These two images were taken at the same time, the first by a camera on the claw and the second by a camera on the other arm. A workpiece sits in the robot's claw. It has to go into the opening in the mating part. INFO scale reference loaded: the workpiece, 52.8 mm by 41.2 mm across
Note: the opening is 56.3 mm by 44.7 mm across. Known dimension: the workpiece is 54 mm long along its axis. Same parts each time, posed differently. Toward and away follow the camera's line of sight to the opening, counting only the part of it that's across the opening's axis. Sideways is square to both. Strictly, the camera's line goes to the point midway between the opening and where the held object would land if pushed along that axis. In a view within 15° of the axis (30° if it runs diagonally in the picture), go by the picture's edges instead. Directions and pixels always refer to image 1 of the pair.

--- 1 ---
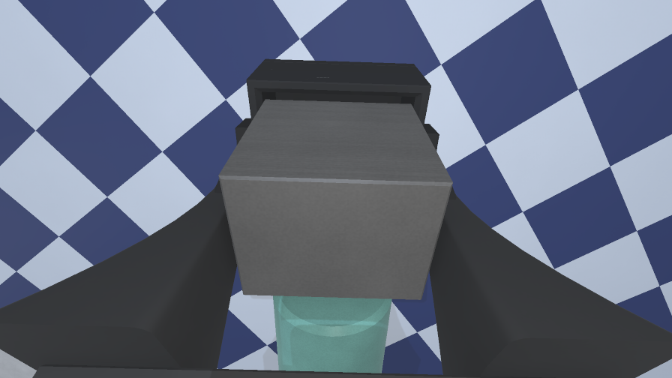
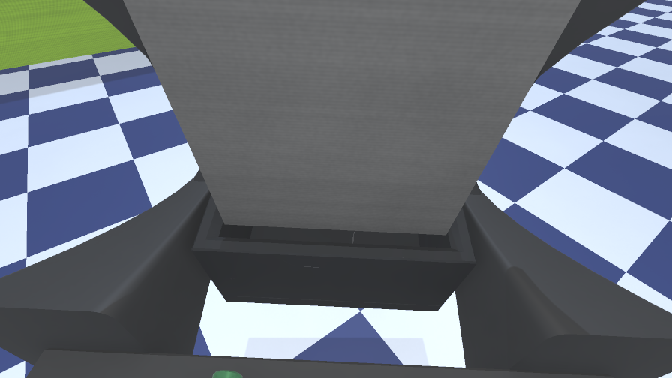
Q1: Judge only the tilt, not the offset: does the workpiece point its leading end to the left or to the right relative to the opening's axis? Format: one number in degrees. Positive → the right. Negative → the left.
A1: 0
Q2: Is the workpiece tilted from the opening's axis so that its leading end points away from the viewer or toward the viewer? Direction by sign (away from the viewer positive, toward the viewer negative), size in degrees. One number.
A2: 0
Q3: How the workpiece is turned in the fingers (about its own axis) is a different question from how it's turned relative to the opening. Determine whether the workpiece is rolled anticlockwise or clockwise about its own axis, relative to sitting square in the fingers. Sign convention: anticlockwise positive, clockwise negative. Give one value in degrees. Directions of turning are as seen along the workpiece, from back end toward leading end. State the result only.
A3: 0
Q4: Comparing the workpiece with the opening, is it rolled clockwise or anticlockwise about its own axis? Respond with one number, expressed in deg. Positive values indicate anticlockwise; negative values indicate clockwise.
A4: 0
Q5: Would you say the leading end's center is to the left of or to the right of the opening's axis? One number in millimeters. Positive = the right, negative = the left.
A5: 0.0
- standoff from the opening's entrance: 0.3 mm

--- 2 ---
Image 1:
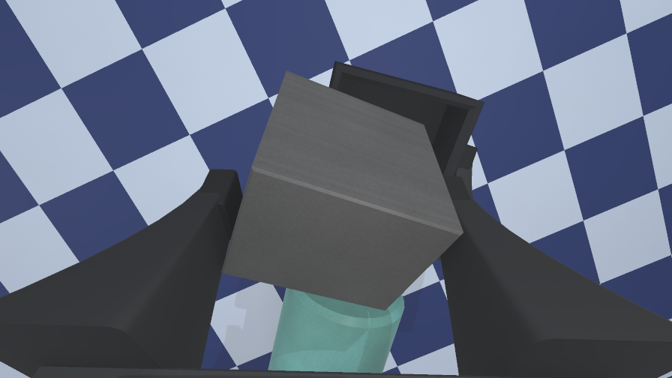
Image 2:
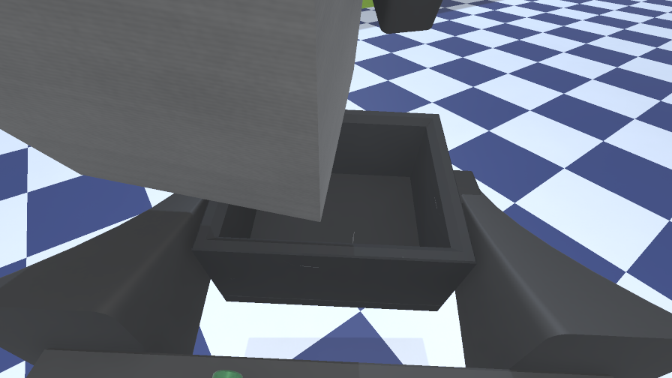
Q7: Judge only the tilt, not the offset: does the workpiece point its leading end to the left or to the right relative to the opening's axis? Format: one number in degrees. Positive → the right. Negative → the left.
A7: 10
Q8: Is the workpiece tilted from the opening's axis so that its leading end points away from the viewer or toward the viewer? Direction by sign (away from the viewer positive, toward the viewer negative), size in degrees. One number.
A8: -15
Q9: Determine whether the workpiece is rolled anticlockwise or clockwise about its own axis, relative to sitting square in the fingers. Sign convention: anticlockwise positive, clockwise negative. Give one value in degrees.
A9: -21
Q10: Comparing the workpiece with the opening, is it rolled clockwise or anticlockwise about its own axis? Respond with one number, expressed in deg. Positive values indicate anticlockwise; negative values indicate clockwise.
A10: -8
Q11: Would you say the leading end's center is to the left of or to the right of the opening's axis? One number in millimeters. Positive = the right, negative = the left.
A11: -21.3
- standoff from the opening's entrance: 16.7 mm

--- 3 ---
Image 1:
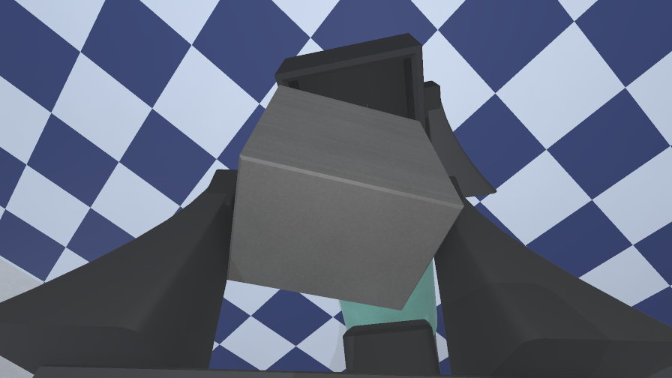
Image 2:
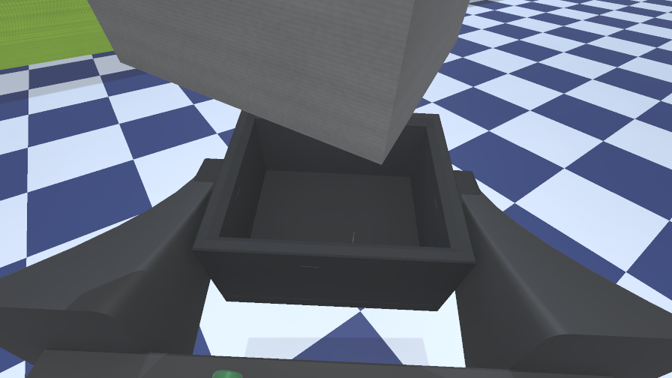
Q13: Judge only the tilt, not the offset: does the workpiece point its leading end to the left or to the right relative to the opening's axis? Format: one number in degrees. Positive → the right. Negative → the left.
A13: 0
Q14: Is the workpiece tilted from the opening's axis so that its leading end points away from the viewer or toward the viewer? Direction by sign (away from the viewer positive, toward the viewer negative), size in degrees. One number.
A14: 0
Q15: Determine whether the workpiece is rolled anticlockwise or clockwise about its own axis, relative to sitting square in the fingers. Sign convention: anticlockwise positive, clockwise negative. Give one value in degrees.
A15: -13
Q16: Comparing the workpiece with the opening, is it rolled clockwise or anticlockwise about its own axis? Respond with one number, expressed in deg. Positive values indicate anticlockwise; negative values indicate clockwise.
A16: -26
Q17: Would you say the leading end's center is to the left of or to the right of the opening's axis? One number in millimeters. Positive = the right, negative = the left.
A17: -8.7
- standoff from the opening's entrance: 33.1 mm

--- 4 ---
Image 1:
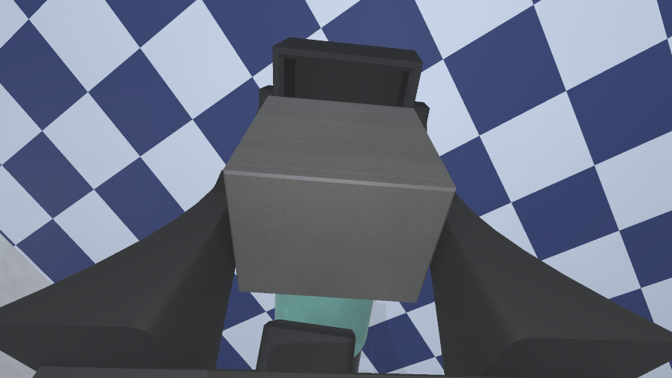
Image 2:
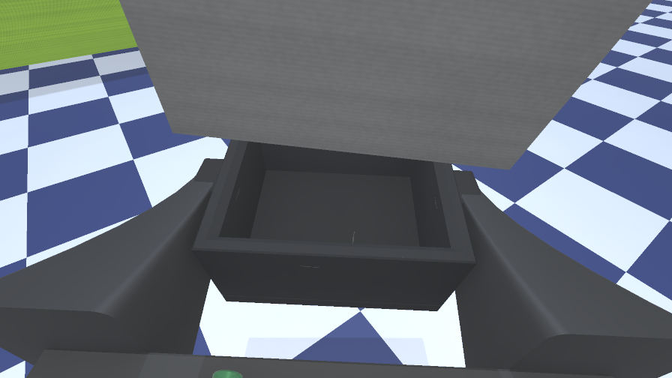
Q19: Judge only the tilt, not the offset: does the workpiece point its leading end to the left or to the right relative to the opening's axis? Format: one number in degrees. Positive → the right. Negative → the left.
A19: -5
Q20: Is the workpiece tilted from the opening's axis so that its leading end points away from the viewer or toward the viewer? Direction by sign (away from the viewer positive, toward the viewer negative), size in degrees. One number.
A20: -1
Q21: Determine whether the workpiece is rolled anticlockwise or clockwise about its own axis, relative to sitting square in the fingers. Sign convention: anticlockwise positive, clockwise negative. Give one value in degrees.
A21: -3
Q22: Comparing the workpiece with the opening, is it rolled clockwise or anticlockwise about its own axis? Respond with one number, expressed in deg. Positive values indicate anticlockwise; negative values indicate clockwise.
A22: 0
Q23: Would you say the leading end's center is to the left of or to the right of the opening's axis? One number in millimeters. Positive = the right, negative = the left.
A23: 1.8
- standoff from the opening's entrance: 31.5 mm

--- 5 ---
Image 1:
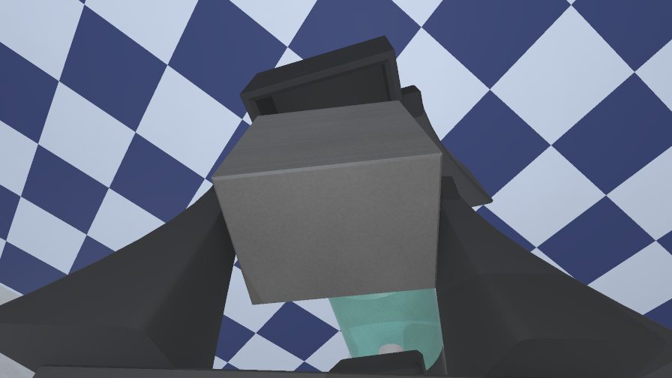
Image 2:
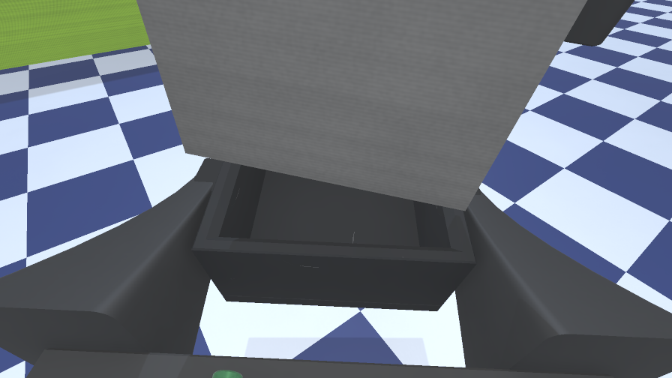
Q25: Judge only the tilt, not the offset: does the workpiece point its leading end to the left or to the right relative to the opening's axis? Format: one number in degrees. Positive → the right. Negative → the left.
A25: -1
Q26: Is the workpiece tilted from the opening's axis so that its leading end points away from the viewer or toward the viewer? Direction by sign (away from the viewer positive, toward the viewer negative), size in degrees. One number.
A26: 6
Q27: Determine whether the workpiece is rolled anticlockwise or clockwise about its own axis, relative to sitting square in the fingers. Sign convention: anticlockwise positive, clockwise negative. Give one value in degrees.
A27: 8
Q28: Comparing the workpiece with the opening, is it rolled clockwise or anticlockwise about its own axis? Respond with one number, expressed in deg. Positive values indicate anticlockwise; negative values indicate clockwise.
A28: -10
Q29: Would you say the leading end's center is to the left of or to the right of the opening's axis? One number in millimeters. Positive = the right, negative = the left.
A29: 1.1
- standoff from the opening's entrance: 18.8 mm

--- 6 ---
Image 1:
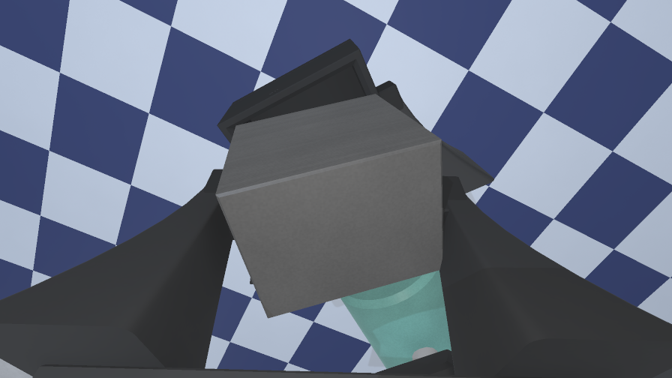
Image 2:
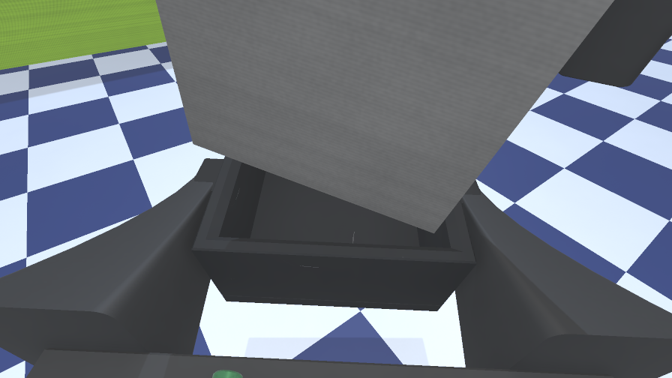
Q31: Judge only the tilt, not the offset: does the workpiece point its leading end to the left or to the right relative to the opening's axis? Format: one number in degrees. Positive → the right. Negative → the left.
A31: -7
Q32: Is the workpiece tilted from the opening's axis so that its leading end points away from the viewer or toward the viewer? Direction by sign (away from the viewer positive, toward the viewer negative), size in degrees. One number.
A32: 3
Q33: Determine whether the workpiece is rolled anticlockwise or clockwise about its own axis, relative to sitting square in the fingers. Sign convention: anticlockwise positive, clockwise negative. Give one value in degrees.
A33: 12
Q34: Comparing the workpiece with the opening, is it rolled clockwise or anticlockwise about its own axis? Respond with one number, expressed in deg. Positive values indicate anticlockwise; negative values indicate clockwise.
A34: -17
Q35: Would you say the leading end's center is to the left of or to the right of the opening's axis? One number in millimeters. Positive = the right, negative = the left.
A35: 0.1
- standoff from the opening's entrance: 14.4 mm
